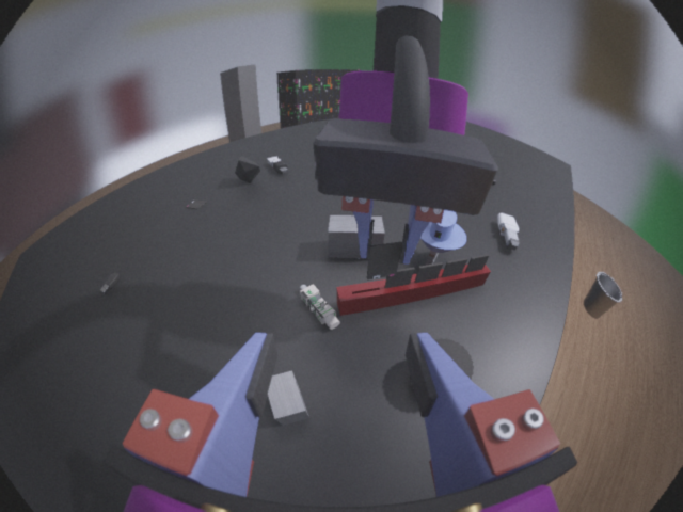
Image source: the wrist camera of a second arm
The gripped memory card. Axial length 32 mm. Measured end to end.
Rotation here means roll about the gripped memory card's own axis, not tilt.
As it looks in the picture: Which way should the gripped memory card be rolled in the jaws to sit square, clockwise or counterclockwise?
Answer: clockwise
